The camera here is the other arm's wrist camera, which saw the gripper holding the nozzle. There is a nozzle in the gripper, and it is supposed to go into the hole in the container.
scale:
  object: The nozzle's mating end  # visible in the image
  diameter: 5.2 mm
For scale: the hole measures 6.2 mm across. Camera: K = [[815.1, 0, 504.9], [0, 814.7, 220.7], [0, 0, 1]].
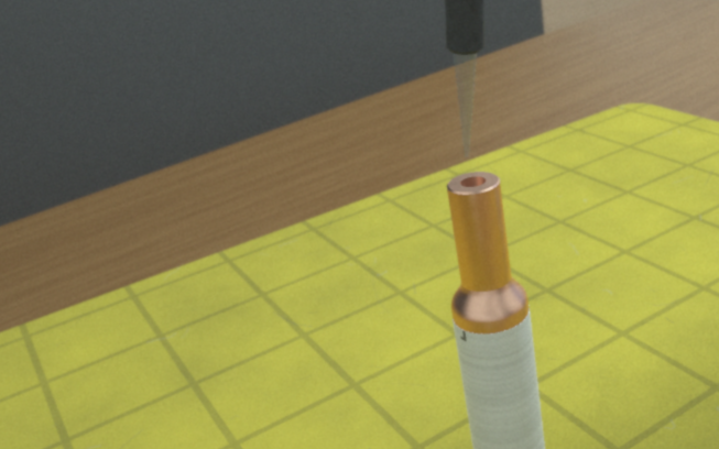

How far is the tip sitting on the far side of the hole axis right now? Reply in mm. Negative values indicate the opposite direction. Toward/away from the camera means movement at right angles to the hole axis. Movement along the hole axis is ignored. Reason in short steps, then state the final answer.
Tip at (466, 156), hole at (473, 181)
Gap along the axis ≈ 5.2 mm
Pushed straight in, it lands at (469, 177)
Its miss has a component of 5.1 px further from the camera
Scale that way ≈ 1.64 px/mm
Offset = 5.1 / 1.64 = 3.1 mm
Final answer: 3.1
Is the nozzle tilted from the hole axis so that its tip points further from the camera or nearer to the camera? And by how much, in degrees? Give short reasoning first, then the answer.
If it were straight, the nozzle would be seen about 69° from end-on
It's seen about 67° from end-on
Its top leans 69 - 67 = 2° nearer to the camera, so its tip points further from the camera
Final answer: further, 2 deg
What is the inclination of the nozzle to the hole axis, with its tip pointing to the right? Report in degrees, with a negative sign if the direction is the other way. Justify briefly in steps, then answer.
Tip at (466, 156)
30 mm back along its center line: (464, 29)
If it were straight, that would be at (449, 28)
The difference has a component of 15.4 px to the right
At about 4.6 px/mm, that's 15.4 / 4.6 = 3.3 mm
Its top leans asin(3.3 / 30) = 6° that way, so its tip points to the left
Final answer: -6
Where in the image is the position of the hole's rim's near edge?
(473, 186)
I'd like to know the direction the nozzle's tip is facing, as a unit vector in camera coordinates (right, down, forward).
[-0.01, 0.89, 0.46]
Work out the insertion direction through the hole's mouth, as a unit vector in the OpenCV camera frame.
[0.11, 0.89, 0.44]
